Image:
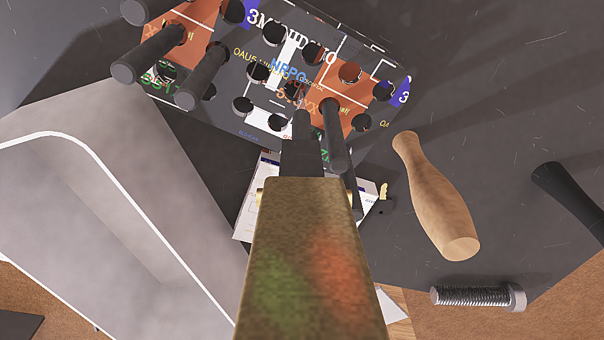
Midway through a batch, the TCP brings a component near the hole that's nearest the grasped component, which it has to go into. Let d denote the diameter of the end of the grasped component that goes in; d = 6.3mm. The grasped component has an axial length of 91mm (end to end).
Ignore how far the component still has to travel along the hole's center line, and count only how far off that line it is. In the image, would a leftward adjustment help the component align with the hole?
Yes
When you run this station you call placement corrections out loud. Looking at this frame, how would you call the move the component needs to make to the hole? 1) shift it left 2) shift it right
1
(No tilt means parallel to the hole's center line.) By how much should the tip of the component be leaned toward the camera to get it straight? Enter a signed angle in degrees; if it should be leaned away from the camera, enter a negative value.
-4°
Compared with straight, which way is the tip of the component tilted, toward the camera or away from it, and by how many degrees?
Toward the camera, 4°
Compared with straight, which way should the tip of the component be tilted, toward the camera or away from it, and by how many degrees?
Away from the camera, 4°
